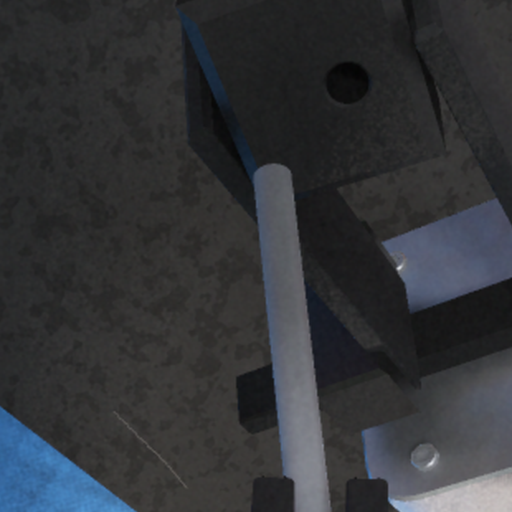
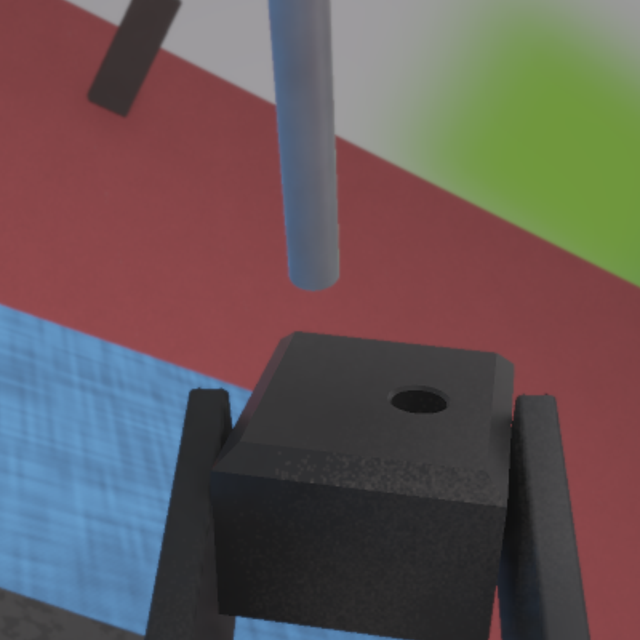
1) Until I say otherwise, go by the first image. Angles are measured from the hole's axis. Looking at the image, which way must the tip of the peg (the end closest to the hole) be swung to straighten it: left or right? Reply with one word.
right
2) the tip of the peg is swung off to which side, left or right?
left
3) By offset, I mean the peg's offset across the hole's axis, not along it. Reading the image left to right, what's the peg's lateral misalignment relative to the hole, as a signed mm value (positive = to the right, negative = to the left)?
-8.6 mm
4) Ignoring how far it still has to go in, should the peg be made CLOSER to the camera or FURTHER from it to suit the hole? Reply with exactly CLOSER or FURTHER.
CLOSER
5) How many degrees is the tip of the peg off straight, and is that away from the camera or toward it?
20.5°, toward the camera
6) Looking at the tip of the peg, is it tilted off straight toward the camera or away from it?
Toward
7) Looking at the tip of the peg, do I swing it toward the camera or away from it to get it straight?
Away
